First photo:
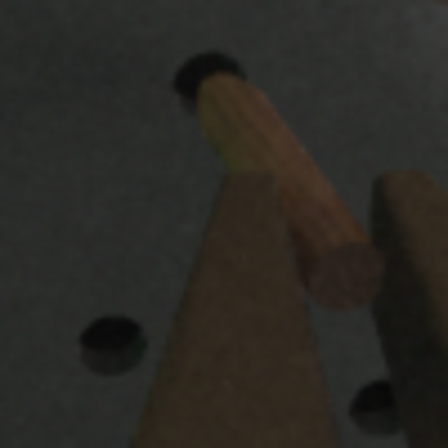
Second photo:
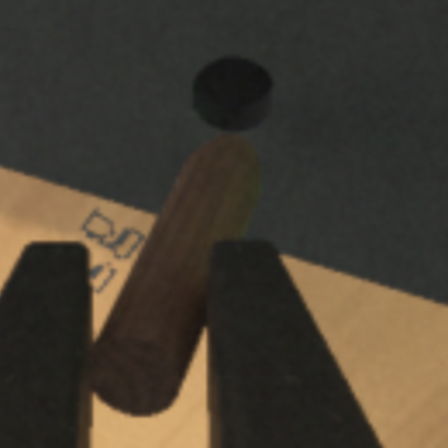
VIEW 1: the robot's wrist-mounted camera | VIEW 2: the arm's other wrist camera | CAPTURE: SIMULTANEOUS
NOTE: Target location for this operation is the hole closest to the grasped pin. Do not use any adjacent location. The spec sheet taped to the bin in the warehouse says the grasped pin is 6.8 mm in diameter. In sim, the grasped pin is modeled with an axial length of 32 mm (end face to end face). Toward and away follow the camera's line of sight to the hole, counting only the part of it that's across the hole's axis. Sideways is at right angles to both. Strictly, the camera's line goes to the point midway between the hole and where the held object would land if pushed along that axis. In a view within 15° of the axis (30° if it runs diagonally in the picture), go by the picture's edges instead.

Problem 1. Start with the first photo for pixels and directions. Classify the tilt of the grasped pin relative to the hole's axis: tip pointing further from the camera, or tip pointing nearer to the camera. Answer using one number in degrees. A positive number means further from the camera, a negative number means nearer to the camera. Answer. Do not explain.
-7

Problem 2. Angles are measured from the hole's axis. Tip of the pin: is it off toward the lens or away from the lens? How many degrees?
Toward the lens, 7°

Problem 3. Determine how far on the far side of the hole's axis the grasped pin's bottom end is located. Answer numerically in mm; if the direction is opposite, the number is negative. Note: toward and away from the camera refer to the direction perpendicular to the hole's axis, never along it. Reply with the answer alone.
-2.2

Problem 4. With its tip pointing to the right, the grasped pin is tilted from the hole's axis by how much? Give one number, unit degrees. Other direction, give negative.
-8

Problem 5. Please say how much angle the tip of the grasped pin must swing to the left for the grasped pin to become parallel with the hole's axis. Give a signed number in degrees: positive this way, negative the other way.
-8
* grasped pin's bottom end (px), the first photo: (219, 94)
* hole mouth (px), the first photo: (209, 86)
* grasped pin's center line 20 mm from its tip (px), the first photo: (294, 201)
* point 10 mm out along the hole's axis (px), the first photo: (226, 130)
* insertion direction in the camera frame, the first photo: [-0.09, -0.38, 0.92]
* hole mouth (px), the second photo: (233, 95)
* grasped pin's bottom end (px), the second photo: (231, 158)
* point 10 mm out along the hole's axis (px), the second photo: (227, 156)
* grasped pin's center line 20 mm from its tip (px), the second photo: (175, 282)
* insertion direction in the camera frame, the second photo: [0.09, -0.63, 0.77]
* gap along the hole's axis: 6.7 mm
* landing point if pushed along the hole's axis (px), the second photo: (235, 117)
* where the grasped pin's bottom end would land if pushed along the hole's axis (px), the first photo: (208, 66)

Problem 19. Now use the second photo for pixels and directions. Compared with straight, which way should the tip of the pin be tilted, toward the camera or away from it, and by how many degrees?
Toward the camera, 3°

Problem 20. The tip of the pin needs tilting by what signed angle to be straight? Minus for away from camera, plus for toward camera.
+3°
